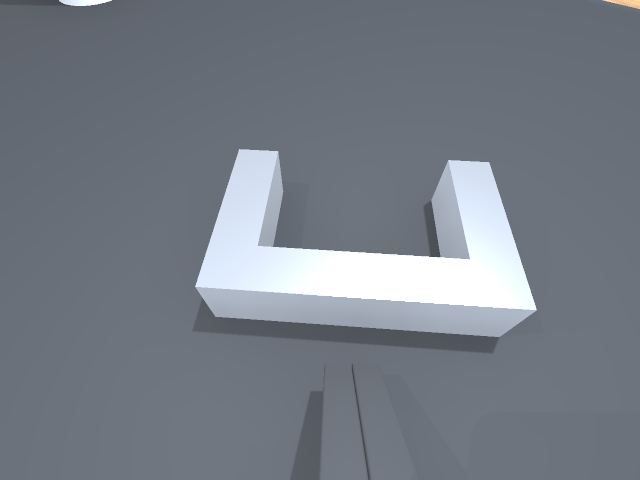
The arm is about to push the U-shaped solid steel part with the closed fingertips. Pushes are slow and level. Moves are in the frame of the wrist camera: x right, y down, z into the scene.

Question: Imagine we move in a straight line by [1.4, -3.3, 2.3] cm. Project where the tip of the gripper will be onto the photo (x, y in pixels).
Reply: [380, 282]

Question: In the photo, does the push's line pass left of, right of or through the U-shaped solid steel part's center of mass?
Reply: Right of it

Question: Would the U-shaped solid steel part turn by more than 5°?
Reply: Yes

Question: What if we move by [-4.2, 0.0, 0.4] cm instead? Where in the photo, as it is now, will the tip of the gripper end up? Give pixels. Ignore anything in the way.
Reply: [220, 389]

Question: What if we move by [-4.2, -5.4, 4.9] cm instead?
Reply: [251, 229]
